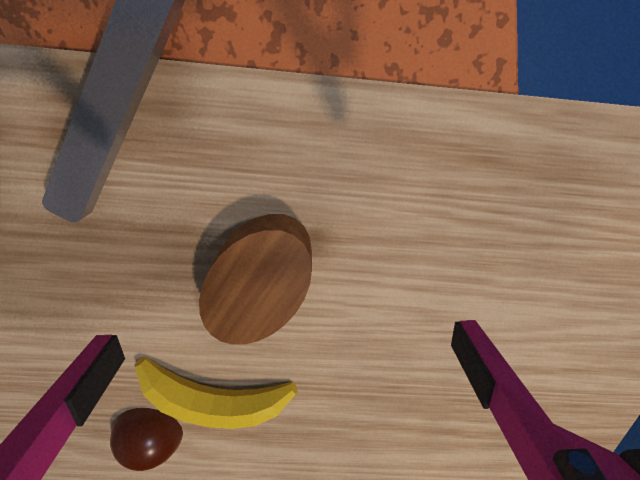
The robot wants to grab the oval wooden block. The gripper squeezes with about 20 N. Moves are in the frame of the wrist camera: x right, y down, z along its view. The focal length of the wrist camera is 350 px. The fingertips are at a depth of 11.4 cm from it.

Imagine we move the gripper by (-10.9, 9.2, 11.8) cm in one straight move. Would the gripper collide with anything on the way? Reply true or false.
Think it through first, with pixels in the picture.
Path of the gripper's tip: (288, 339) to (140, 428)
Height above the table: 10.8 cm to 3.9 cm
Nothing is in the way.
Answer: false
